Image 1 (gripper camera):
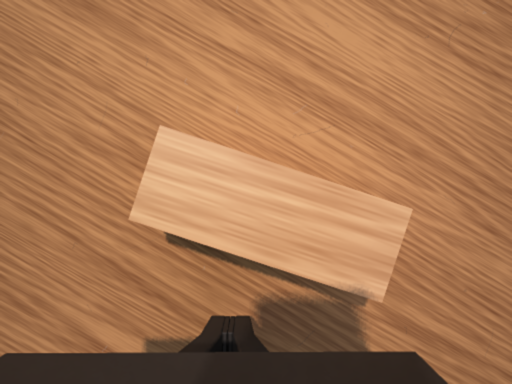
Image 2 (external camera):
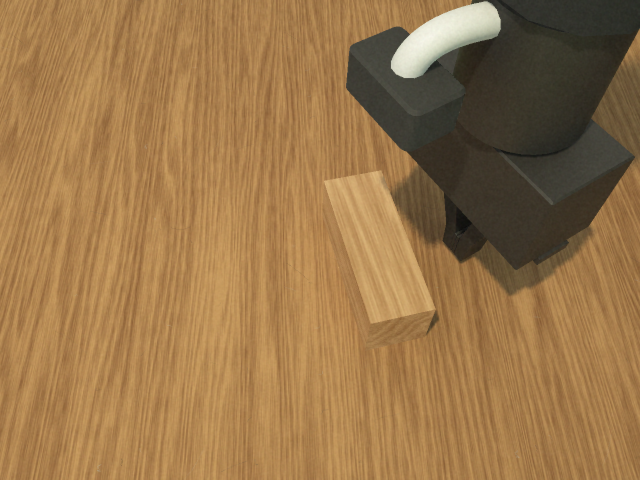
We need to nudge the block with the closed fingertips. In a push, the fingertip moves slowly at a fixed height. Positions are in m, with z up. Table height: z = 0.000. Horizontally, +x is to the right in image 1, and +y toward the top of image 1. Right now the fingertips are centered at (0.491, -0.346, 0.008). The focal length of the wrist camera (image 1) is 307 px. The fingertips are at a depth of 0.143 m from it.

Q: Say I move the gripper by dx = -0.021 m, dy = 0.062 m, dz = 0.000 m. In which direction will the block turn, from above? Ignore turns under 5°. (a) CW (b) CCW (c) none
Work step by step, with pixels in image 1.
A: The push goes from (230, 333) to (184, 201).
In image 1, it goes mostly up.
The center of mass is at (268, 211).
The push's line passes left of the center of mass.
Pushing up, left of the center of mass, turns it clockwise.
Answer: a
